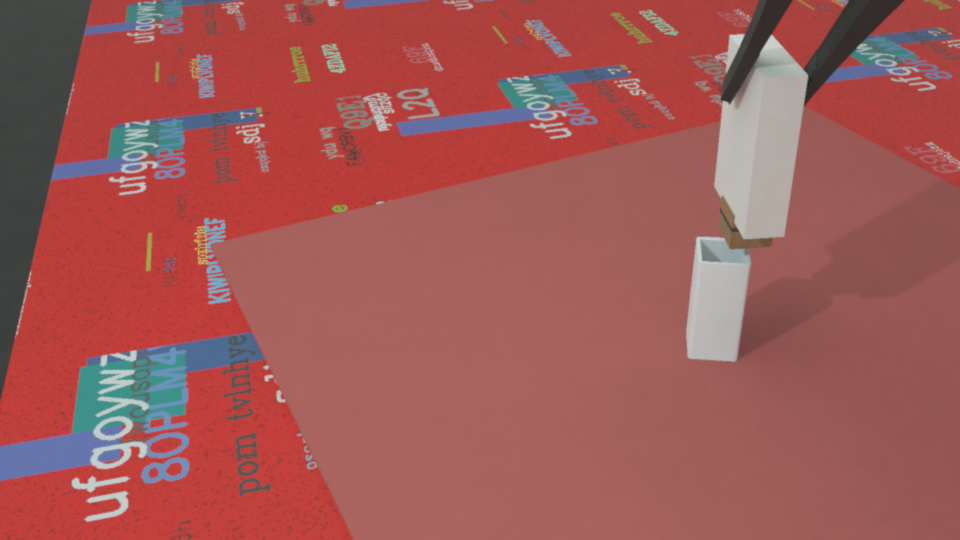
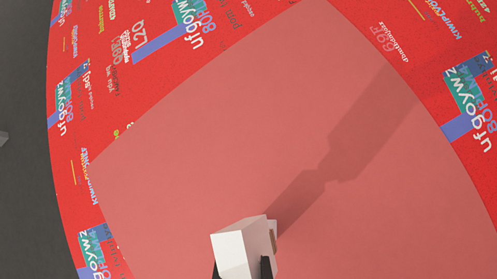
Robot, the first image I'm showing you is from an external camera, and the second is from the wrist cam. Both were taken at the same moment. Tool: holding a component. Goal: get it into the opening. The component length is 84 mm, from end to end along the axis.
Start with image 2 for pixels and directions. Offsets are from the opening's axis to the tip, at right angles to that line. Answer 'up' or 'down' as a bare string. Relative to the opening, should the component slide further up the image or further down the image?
down

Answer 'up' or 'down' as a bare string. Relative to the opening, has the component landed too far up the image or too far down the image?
up

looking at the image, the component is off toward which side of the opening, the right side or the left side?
the right side

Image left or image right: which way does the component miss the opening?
Image right

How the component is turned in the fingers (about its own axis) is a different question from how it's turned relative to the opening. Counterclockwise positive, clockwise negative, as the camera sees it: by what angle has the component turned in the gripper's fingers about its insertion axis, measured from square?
12°

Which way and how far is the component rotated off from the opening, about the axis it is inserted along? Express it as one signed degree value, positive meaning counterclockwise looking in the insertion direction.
+12°
